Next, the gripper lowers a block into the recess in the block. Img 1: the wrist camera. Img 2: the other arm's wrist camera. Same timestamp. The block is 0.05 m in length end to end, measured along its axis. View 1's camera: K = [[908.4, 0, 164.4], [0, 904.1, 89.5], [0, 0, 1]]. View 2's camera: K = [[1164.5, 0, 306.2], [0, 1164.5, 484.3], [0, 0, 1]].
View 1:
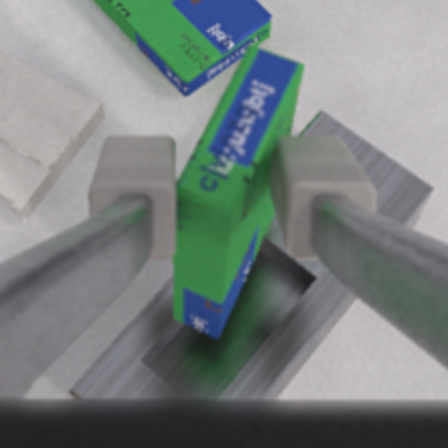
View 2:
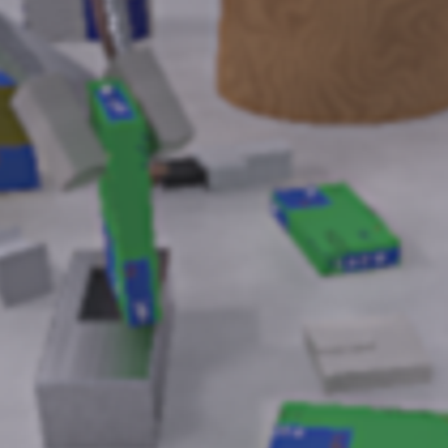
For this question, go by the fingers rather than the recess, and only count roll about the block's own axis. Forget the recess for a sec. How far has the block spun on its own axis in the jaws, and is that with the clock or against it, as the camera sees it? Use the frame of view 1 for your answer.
25 degrees with the clock
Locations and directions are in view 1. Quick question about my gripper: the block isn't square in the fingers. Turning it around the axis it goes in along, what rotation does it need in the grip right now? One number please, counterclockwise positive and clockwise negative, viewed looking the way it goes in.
25°
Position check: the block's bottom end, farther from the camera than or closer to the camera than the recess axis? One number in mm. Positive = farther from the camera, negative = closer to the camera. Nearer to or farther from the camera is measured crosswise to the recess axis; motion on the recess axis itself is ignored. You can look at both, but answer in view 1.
8.7
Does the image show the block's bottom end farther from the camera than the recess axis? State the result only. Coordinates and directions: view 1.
yes
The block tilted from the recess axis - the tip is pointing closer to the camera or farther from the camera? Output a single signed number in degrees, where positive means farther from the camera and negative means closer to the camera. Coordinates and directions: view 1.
-3
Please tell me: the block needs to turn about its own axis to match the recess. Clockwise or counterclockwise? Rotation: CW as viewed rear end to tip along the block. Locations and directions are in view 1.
clockwise
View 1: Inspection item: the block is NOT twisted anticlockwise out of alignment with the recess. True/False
False
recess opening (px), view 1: [230, 318]
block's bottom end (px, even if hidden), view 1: [225, 267]
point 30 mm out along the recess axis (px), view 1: [231, 261]
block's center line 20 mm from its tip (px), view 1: [230, 219]
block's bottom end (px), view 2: [134, 300]
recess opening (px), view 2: [111, 293]
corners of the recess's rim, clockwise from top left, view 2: [90, 266], [144, 265], [134, 321], [76, 322]
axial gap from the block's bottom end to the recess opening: 1.0 mm
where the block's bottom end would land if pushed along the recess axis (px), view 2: [135, 304]
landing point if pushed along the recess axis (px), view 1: [225, 268]
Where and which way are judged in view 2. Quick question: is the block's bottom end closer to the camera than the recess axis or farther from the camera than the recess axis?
closer
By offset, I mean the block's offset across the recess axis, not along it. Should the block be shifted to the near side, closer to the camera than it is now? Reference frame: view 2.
No
